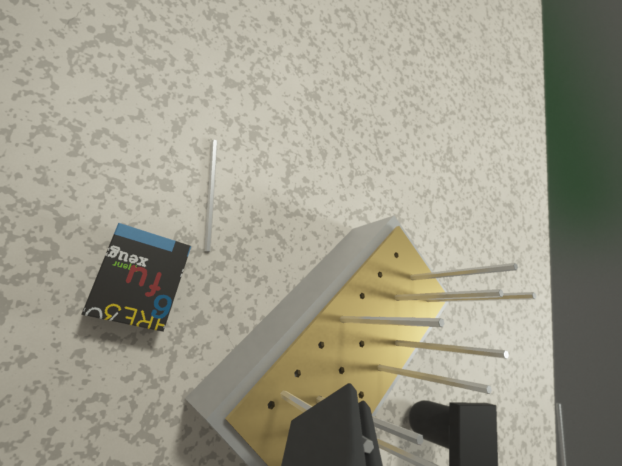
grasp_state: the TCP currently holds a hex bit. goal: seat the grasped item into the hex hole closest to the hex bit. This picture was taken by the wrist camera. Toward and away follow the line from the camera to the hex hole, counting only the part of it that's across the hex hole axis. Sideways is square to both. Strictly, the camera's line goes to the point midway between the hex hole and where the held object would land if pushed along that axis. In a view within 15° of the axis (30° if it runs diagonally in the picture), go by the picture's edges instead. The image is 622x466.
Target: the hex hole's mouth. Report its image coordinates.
(271, 405)
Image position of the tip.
(283, 394)
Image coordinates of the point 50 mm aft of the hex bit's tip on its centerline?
(342, 430)
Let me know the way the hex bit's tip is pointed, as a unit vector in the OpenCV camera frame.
[-0.40, 0.19, 0.90]
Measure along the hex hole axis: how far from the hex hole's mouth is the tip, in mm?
7 mm
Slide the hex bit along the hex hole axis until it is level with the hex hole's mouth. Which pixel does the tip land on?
(276, 391)
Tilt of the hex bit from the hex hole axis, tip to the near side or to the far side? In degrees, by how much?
Far side, 6°
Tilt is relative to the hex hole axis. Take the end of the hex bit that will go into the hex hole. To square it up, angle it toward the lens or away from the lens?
Toward the lens
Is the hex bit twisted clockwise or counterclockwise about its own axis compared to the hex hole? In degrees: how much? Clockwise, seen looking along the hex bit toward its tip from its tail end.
Unclear from this view: probably between 16° clockwise and 17° counterclockwise. I'd look again from closer, or from another side.
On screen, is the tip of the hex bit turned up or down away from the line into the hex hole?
up
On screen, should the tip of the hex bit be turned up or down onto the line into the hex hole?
down
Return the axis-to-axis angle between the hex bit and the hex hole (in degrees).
6°
